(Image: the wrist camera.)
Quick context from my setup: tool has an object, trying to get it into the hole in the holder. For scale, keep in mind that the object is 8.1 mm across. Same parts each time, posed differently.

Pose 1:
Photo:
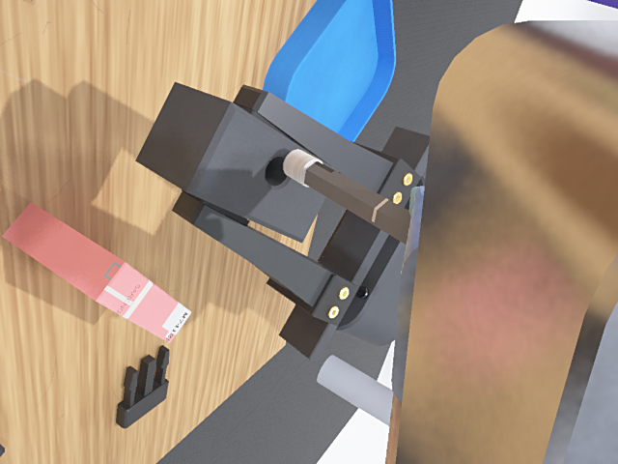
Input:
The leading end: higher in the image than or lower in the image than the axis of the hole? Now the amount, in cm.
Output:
Higher, 0.4 cm
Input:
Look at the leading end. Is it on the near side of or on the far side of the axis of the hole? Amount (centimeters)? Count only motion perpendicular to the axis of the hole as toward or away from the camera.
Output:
0.0 cm
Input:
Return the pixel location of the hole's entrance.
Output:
(279, 172)

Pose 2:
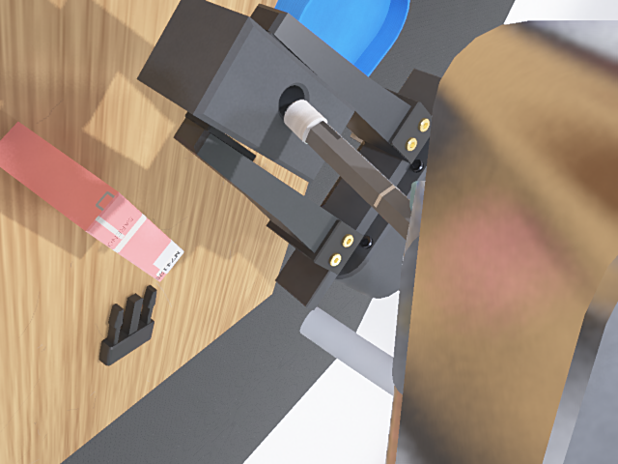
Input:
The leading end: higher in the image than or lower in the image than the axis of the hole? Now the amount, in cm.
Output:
Lower, 0.2 cm
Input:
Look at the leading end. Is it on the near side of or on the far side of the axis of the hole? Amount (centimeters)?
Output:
0.0 cm
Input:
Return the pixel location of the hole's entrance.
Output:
(293, 102)

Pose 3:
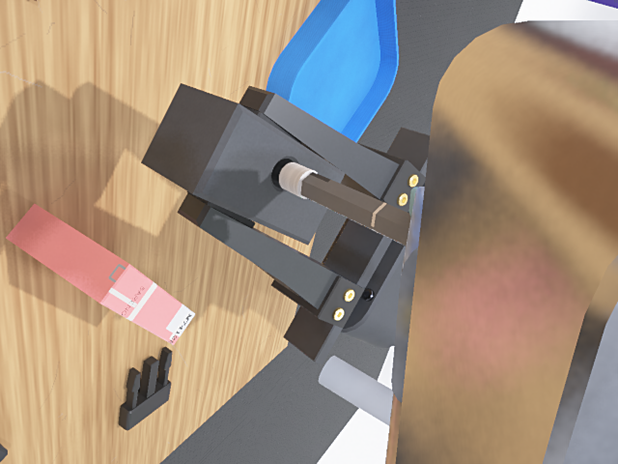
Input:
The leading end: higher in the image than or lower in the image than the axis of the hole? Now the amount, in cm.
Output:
0.0 cm
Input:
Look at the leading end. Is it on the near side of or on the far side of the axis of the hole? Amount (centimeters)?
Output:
0.0 cm
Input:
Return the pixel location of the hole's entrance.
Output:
(285, 174)

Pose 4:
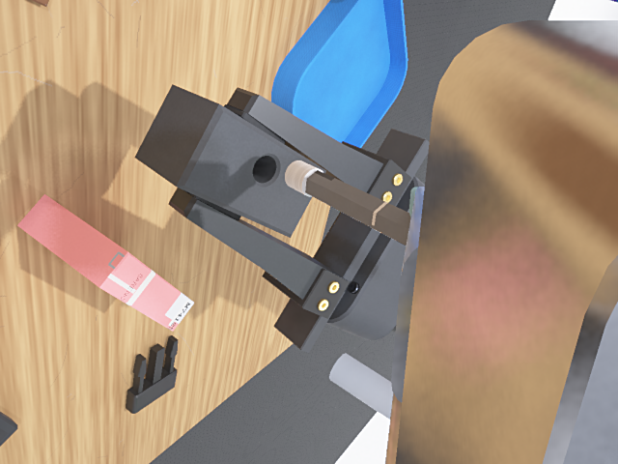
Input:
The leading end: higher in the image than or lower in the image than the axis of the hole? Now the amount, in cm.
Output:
Higher, 0.3 cm
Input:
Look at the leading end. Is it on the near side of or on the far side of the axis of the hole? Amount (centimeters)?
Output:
Near side, 0.2 cm
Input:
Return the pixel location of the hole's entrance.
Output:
(266, 170)

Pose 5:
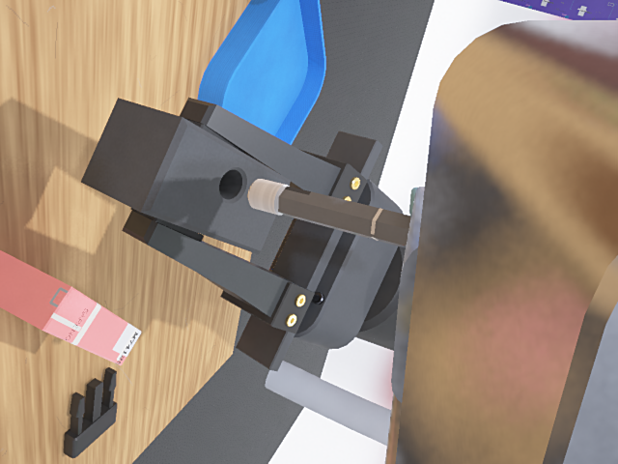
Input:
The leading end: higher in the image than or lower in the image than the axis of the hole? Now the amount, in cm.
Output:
0.0 cm
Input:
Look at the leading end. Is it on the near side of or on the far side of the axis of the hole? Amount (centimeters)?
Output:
Near side, 0.3 cm
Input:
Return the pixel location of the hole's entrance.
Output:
(233, 185)

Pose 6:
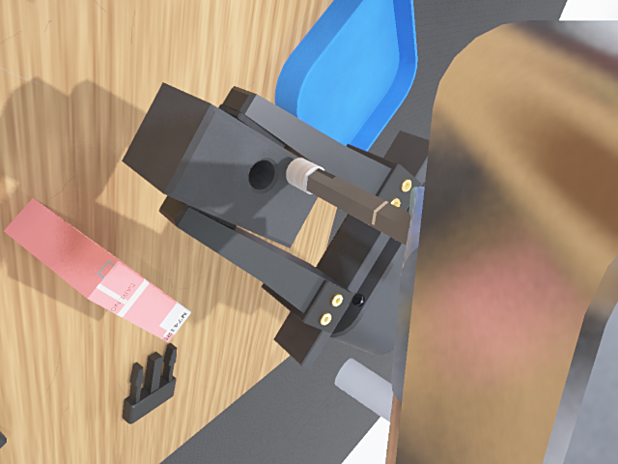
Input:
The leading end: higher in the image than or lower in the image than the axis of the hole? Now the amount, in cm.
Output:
Higher, 0.6 cm
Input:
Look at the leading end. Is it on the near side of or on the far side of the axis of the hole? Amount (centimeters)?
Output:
Far side, 0.7 cm
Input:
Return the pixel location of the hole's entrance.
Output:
(263, 176)
